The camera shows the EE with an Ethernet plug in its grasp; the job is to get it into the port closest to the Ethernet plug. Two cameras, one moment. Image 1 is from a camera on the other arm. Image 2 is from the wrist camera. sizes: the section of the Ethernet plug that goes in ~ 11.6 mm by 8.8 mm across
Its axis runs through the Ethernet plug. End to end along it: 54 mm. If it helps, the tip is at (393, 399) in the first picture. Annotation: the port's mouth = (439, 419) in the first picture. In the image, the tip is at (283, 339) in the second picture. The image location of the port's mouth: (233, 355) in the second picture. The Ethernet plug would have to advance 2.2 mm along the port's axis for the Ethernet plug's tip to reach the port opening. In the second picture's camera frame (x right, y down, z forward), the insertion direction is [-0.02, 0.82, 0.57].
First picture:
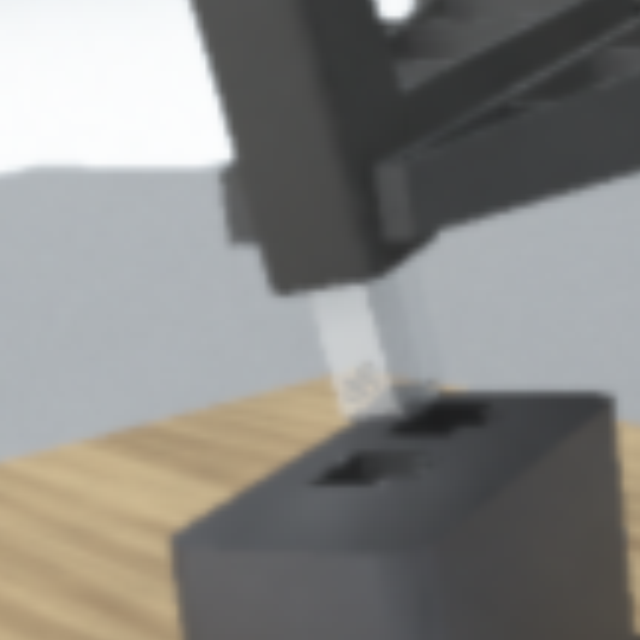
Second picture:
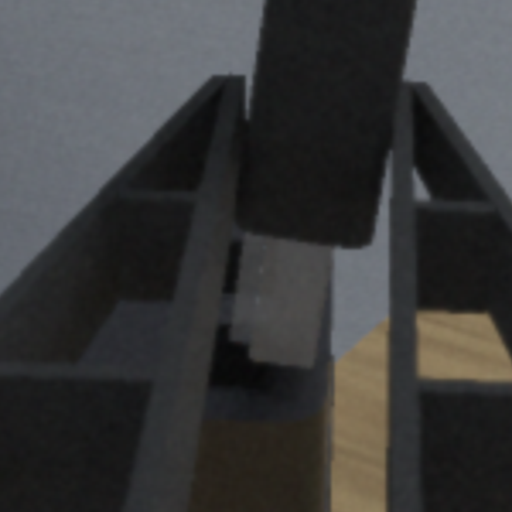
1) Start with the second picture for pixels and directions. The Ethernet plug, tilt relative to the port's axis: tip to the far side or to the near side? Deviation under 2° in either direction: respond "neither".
near side

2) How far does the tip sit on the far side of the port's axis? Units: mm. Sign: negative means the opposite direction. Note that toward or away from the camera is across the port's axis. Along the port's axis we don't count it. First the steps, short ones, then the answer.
The second picture: tip at (283, 339), port at (233, 355)
The first picture: tip at (393, 399), port at (439, 419)
Let g be the gap along the axis, d the offset away from the second picture's camera, and s the offset to the right in the second picture
s ≈ 5.2 mm
In the second picture it looks 1.7 mm out along the axis: 0.84 g + 0.54 d - 0.01 s = 1.7
In the first picture it looks 2.7 mm out along the axis: 0.97 g - 0.23 d + 0.09 s = 2.7
Solving: g = 2.2 mm, d = -0.2 mm
Answer: -0.2

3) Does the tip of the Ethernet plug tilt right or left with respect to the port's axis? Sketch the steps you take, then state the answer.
Tip at (283, 339)
30 mm back along its center line: (327, 69)
If it were straight, that would be at (286, 74)
The difference has a component of 41.5 px right
At about 10.39 px/mm, that's 41.5 / 10.39 = 4.0 mm
Its top leans asin(4.0 / 30) = 8° that way, so its tip points left
Answer: left

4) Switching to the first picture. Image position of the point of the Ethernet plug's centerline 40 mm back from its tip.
(295, 38)

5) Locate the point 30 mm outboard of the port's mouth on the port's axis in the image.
(410, 141)

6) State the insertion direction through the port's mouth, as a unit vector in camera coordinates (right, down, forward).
[0.10, 0.97, 0.21]

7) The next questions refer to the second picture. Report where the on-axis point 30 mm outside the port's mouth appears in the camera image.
(232, 94)

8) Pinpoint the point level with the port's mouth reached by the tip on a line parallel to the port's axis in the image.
(282, 356)

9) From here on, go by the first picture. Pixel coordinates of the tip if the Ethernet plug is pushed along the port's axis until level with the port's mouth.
(395, 419)
